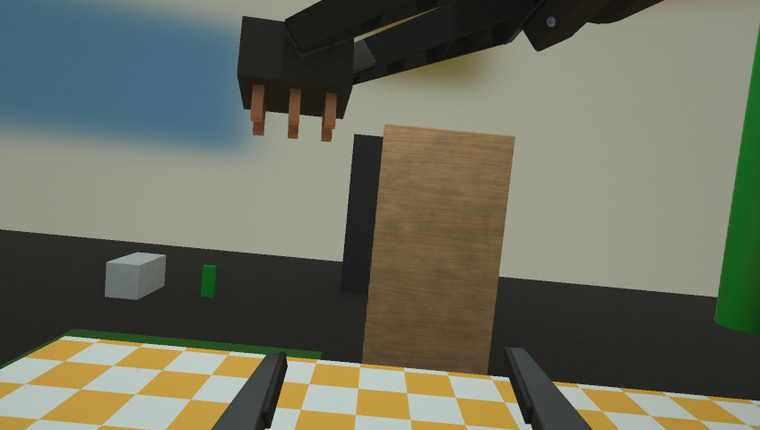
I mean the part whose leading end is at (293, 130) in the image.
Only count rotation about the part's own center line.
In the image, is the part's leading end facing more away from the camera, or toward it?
Toward

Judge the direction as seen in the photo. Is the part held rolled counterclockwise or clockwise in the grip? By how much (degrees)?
1 deg counterclockwise

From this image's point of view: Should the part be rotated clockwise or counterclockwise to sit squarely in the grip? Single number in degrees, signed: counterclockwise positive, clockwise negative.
-1

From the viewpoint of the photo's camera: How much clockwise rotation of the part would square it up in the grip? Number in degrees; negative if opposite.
1
